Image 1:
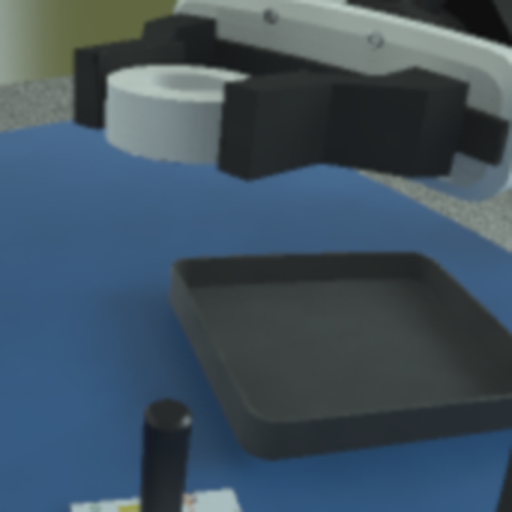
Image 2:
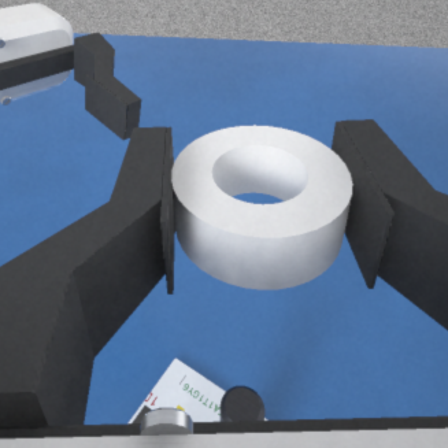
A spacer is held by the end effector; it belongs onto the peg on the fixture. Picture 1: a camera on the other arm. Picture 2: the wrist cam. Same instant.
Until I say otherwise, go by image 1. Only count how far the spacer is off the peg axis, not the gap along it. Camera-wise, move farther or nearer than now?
Nearer
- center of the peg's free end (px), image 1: [168, 410]
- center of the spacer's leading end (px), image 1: [185, 139]
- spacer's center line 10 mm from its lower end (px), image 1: [188, 98]
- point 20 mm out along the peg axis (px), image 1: [172, 353]
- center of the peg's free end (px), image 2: [242, 405]
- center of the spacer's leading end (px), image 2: [256, 221]
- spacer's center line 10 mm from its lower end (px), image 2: [258, 187]
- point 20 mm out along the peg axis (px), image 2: [244, 370]
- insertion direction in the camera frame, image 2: [0.04, 0.86, 0.51]
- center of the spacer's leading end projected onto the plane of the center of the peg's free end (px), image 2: [245, 406]
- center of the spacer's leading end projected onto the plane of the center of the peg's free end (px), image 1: [166, 408]
